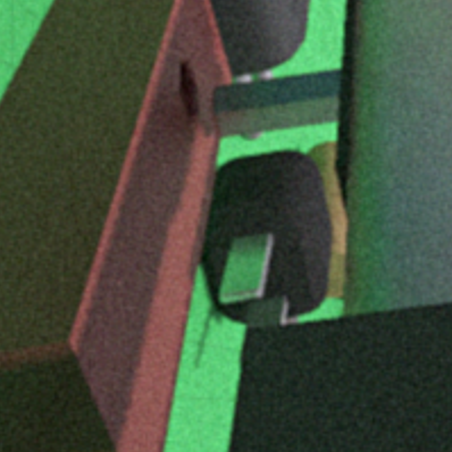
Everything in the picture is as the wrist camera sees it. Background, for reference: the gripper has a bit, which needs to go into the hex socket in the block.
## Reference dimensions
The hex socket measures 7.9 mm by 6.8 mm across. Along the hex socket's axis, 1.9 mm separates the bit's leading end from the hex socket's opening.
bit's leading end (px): (218, 111)
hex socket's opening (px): (189, 89)
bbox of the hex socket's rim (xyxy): [180, 61, 197, 118]
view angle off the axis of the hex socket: 75.6°
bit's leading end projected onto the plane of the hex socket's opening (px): (203, 114)

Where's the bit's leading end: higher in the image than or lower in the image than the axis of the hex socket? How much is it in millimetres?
lower, 3.2 mm

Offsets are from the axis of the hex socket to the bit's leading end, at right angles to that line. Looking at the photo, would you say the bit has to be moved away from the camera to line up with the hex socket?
No

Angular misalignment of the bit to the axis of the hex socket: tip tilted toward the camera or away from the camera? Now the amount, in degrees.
away, 1.1°

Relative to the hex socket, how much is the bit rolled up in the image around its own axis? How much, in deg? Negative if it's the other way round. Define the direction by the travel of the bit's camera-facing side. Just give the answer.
0.0
